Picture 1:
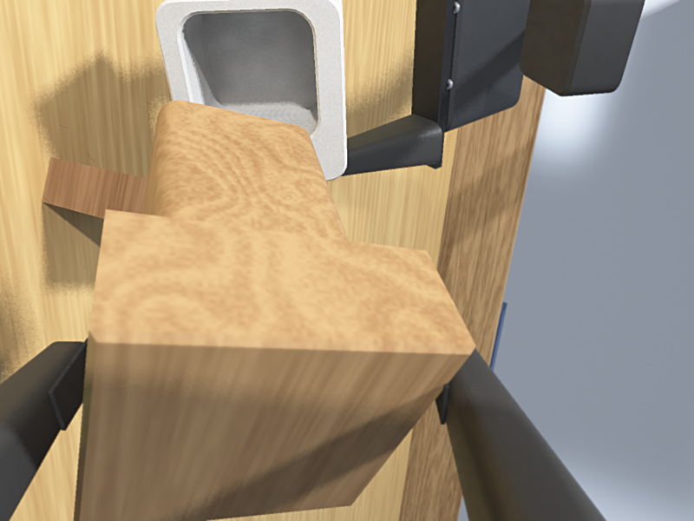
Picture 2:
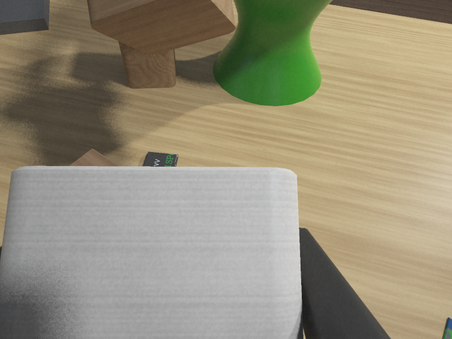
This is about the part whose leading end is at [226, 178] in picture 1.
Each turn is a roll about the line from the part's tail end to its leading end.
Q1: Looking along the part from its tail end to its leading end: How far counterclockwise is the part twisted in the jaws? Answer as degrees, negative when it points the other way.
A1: -21
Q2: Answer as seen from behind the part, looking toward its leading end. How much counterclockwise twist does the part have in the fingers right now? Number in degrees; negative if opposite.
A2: -21
